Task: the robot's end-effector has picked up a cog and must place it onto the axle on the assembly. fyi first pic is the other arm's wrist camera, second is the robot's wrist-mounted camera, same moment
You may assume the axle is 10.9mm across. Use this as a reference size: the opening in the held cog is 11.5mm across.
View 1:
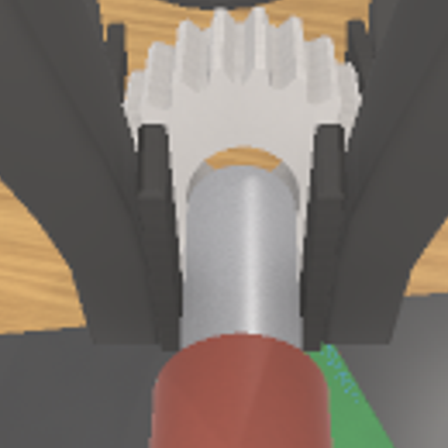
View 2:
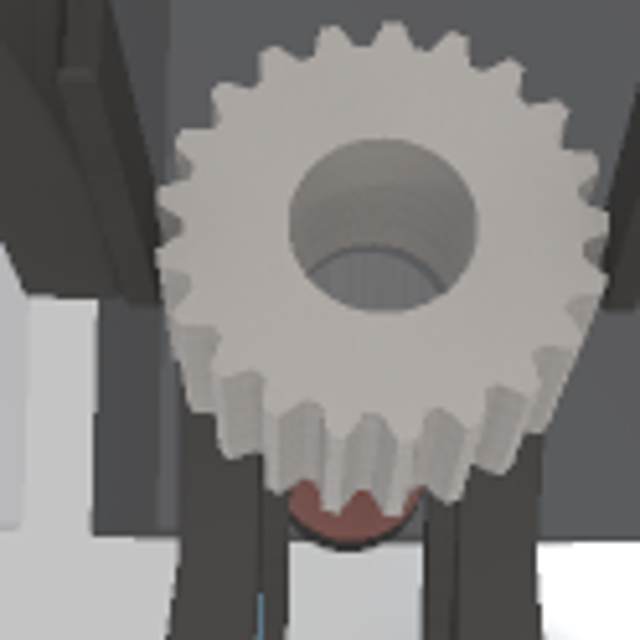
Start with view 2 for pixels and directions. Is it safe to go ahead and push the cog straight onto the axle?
Not yet. Swing the cog's rear end 8 degrees toward the bottom of the picture, pivoting on its leading end. Then push it straight on.
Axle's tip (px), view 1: (241, 211)
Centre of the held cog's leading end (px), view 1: (243, 199)
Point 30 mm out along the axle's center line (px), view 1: (241, 58)
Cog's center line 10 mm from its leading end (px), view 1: (243, 155)
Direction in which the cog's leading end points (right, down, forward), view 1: [-0.01, 0.62, -0.78]
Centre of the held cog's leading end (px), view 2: (372, 321)
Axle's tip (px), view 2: (368, 327)
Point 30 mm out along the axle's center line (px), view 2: (384, 200)
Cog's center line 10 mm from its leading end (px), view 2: (378, 264)
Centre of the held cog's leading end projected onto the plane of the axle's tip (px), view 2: (371, 327)
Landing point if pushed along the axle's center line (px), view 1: (243, 211)

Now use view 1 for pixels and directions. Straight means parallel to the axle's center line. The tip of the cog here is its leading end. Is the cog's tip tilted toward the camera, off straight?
Yes.

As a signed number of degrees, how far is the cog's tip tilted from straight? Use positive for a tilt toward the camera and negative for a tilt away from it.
+8°
